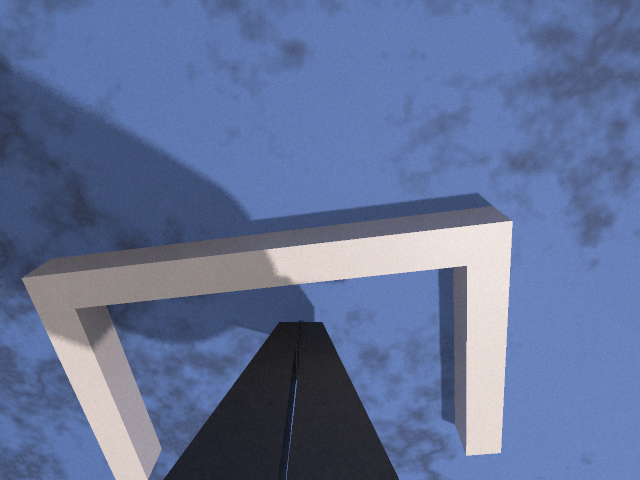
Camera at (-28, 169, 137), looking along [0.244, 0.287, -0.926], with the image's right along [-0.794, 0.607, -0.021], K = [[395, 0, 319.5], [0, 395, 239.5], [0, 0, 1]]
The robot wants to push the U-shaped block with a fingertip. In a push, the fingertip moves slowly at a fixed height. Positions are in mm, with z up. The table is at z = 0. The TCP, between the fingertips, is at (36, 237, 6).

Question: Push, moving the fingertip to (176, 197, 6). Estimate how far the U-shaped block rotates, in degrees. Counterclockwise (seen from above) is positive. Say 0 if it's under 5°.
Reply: 0

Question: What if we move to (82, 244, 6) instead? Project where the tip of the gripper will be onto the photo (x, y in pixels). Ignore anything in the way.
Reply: (226, 398)
